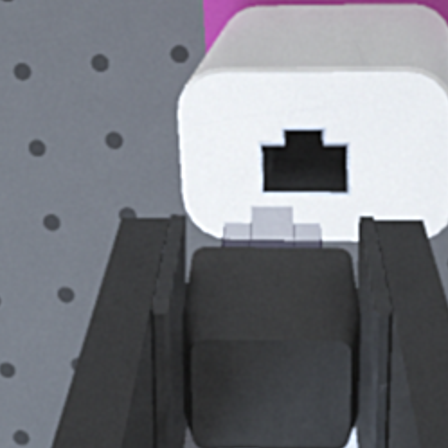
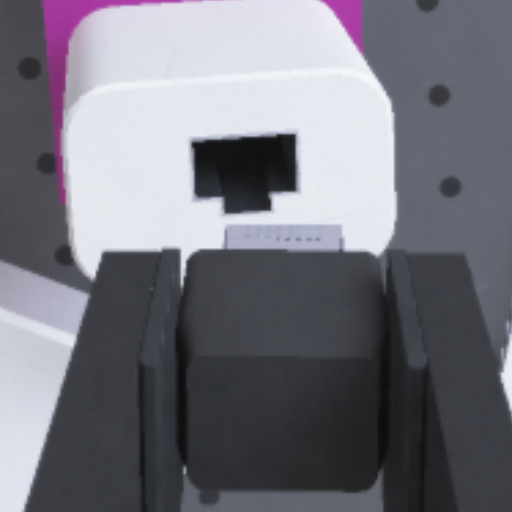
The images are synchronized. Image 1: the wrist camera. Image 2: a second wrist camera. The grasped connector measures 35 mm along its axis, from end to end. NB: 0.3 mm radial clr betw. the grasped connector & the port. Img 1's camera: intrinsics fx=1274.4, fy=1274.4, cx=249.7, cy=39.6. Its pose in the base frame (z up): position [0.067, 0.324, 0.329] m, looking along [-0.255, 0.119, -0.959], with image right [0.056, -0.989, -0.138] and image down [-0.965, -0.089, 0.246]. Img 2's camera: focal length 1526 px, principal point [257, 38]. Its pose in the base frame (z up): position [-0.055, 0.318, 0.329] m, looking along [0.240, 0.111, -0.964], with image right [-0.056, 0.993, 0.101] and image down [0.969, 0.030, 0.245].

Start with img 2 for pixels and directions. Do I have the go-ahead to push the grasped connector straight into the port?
Not yet. Swing the grasped connector's back end 6.6 degrees right, pivoting on its tip. Roll it 2.6 degrees counterclockwise, as seen from its back end. Shift the grasped connector 1.3 mm left. Then push it straight in.
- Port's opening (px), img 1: [304, 168]
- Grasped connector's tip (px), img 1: [271, 247]
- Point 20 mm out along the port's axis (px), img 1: [289, 222]
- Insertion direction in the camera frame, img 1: [0.14, -0.25, 0.96]
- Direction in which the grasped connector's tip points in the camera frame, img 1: [0.02, -0.25, 0.97]
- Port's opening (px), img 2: [245, 166]
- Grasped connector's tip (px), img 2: [283, 254]
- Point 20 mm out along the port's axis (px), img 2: [262, 227]
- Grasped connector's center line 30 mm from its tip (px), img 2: [282, 395]
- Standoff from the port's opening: 27.7 mm
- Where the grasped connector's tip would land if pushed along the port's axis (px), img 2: [256, 164]
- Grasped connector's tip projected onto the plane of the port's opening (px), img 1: [295, 169]
